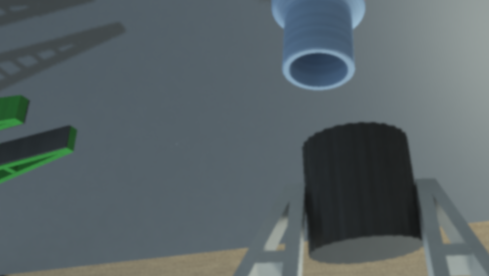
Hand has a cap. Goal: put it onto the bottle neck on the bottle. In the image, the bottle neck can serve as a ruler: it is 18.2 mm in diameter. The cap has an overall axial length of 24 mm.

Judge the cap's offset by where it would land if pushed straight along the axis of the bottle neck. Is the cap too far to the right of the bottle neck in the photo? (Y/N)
Y

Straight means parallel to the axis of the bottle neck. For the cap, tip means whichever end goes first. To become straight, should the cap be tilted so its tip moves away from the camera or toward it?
It should be tilted so its tip moves away from the camera.

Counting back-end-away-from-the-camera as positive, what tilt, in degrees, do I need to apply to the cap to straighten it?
-5 degrees

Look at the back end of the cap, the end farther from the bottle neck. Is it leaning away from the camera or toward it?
Away

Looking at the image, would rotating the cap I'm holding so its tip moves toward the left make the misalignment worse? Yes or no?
Yes

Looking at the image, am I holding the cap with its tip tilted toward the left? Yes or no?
Yes

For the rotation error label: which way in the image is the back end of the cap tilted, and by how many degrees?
Right, 4°

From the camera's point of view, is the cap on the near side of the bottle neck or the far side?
The near side.

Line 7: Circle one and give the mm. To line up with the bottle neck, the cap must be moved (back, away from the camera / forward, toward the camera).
Back, away from the camera, 2 mm

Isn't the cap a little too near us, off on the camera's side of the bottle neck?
Yes
